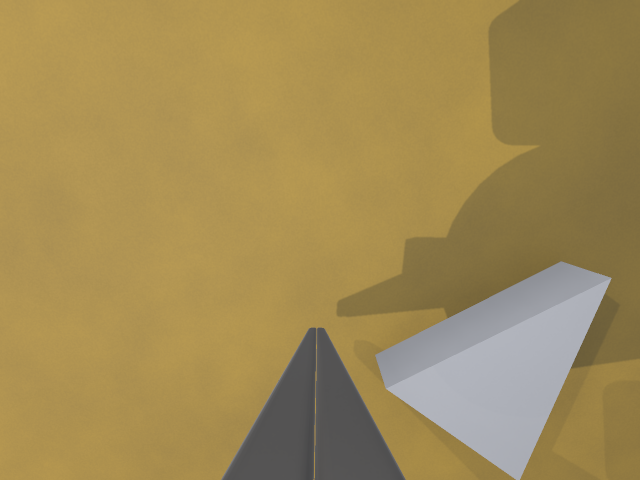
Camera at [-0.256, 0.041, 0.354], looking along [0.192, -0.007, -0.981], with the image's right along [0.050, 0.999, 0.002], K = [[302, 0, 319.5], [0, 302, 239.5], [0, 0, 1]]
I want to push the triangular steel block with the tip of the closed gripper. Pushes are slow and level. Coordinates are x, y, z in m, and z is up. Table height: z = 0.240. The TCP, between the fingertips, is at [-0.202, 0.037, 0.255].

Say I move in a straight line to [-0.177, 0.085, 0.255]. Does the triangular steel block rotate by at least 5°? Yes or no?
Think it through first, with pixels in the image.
The push goes from [316, 334] to [448, 391].
In the image, it goes mostly right.
The center of mass is at [487, 369]. Projected to the push's height, it's at [493, 377].
The push's line passes below the center of mass.
Pushing right, below the center of mass, turns it counterclockwise.
Answer: Yes
